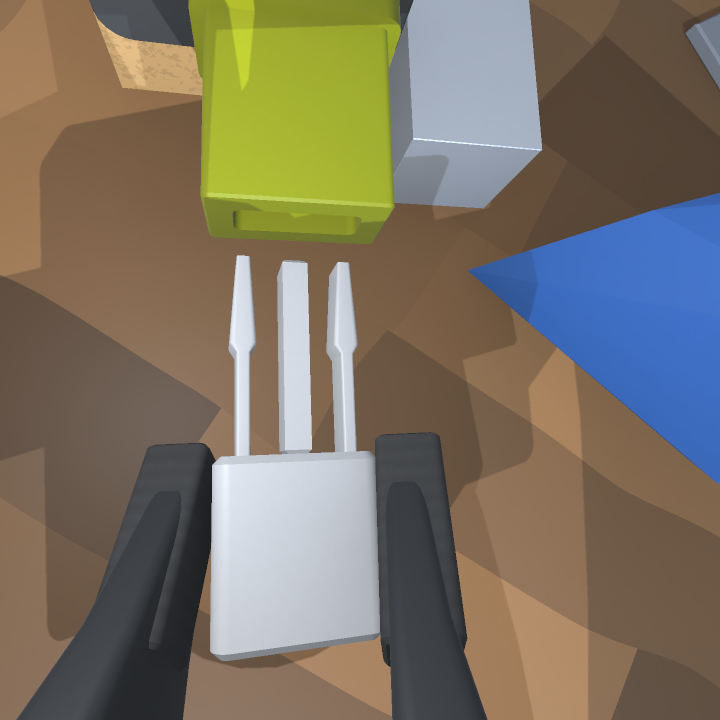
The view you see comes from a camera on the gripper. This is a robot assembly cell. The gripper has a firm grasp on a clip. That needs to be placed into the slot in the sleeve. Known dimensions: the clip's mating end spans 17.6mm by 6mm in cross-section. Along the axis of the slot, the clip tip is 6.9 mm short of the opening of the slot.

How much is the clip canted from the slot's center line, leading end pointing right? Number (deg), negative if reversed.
0

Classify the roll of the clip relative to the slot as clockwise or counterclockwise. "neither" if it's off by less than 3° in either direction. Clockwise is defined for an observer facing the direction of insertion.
Clockwise

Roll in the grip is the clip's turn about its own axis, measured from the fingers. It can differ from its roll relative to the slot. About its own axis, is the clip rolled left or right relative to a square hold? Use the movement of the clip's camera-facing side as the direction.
Right

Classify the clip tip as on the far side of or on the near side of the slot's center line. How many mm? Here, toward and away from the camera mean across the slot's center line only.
0 mm

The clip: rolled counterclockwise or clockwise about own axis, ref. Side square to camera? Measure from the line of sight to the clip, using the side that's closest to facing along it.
Clockwise

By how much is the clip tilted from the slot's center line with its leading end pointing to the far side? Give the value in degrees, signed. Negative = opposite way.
3
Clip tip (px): (291, 266)
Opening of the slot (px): (297, 223)
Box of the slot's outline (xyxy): [231, 209, 363, 235]
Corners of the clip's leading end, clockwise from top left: (236, 255), (349, 262), (339, 277), (235, 271)
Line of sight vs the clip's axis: 69°
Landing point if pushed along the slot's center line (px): (291, 222)
